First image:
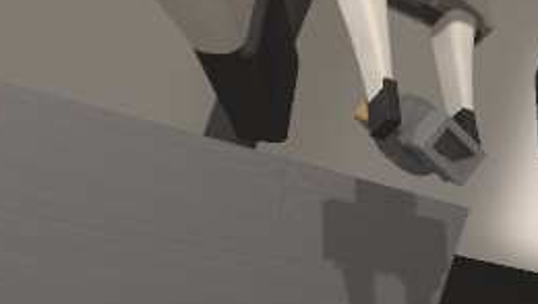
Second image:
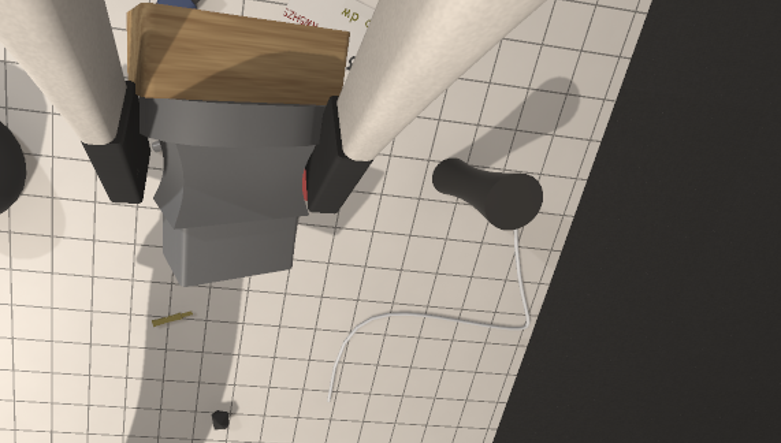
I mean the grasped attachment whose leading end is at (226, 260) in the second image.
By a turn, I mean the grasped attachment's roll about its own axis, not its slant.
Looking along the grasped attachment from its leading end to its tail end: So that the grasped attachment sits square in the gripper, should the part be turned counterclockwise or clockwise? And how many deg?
22° counterclockwise
